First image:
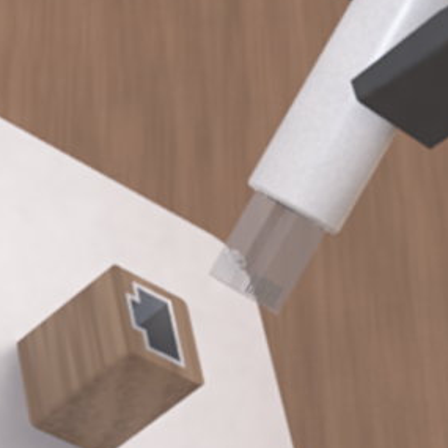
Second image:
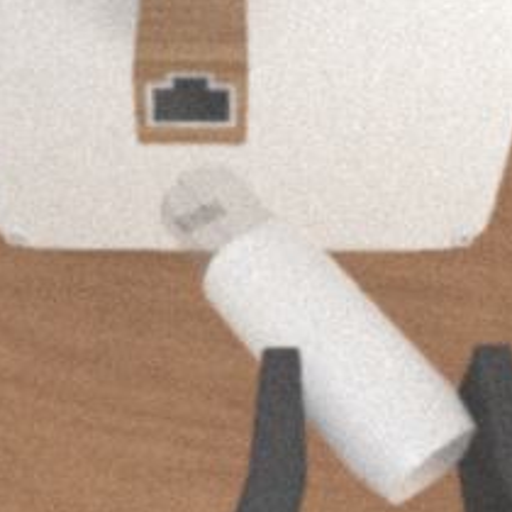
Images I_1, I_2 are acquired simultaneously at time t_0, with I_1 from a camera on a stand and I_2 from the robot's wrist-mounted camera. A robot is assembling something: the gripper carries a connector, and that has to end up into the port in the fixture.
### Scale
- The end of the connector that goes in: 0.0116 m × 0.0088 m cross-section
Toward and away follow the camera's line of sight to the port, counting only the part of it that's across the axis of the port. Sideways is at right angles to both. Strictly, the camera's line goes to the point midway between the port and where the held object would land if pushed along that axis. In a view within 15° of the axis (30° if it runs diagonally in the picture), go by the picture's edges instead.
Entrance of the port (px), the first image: (158, 324)
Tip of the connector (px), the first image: (242, 294)
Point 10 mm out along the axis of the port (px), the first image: (203, 289)
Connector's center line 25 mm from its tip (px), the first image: (324, 153)
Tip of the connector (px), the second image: (193, 192)
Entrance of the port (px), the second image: (191, 105)
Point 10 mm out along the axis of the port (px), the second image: (189, 150)
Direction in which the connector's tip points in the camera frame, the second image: [-0.56, -0.59, 0.58]
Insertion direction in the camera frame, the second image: [0.00, -0.69, 0.72]
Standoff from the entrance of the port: 12.3 mm
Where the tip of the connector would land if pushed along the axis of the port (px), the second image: (194, 136)
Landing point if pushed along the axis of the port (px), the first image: (186, 336)
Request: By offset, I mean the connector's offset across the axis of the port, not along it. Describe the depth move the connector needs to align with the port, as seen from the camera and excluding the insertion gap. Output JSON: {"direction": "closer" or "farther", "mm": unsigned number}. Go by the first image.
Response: {"direction": "closer", "mm": 5.0}
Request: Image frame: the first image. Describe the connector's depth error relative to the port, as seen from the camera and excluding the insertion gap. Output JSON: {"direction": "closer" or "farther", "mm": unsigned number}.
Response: {"direction": "farther", "mm": 5.0}
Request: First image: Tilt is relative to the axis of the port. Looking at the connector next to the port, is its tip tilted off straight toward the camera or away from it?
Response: Its tip is tilted off toward the camera.
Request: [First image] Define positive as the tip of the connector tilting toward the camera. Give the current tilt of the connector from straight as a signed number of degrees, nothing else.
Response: 26.0
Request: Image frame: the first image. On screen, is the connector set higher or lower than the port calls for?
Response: lower
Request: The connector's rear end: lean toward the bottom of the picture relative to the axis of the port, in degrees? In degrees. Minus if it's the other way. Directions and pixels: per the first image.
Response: -22.6
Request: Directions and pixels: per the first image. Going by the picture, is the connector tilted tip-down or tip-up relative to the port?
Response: tip-down
